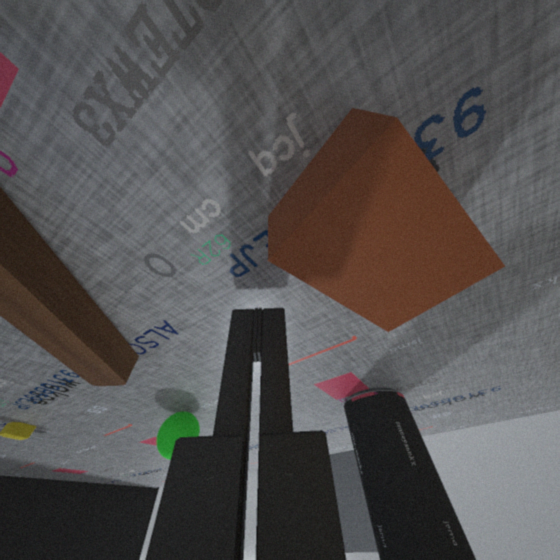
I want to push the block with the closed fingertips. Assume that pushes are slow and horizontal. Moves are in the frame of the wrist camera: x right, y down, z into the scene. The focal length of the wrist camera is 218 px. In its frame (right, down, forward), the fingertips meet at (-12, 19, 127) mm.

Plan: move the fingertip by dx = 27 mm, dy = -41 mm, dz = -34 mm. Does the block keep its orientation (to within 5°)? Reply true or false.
false
